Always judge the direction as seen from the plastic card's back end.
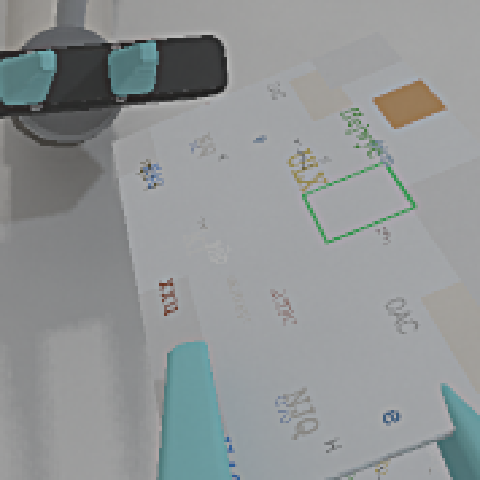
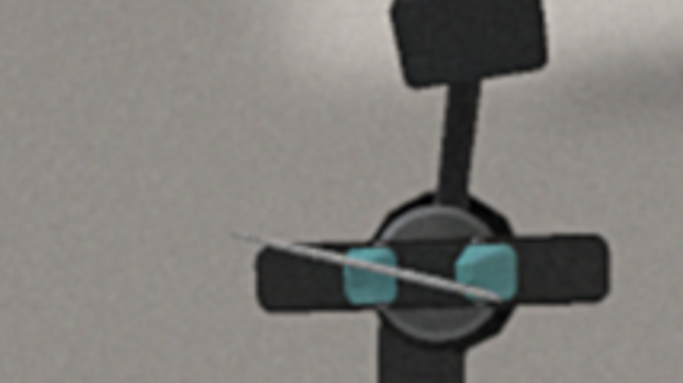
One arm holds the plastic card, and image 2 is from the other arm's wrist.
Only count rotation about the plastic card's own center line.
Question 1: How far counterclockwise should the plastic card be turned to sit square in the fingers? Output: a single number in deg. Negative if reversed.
-15
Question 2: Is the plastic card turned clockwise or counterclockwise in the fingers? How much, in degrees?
Counterclockwise, 15 deg
